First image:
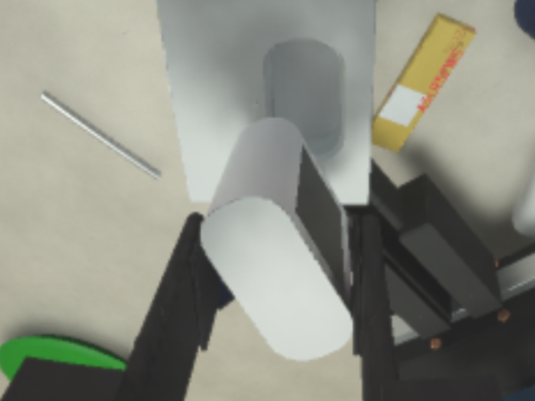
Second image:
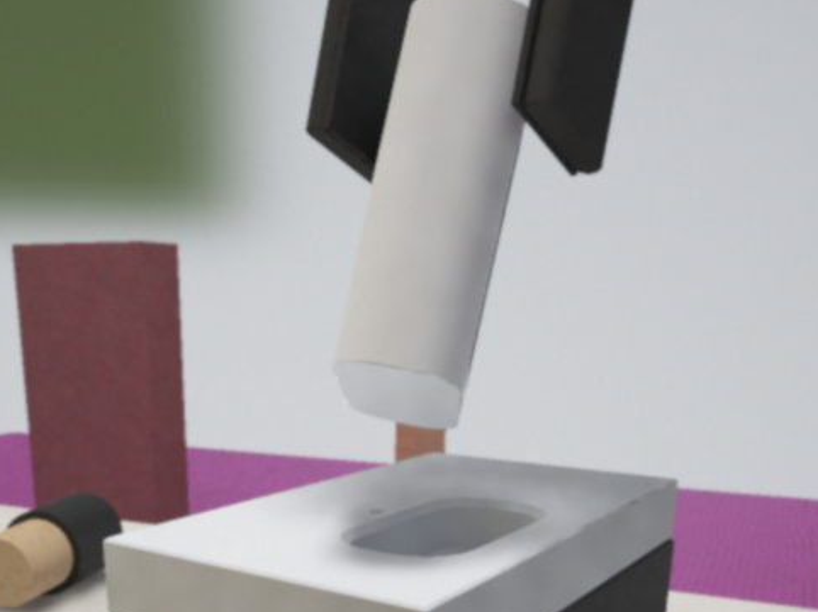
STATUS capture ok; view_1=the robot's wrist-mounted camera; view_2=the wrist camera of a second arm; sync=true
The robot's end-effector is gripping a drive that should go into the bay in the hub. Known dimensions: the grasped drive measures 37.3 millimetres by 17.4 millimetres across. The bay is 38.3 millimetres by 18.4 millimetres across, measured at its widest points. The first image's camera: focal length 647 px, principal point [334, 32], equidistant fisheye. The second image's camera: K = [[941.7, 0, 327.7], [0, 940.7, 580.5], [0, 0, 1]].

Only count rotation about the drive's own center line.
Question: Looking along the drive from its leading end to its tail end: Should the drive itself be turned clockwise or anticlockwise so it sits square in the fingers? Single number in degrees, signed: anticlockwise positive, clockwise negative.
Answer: 27
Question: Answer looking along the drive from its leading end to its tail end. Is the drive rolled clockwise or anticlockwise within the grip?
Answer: Clockwise
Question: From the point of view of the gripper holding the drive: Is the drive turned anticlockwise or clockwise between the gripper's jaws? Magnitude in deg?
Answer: 27° anticlockwise
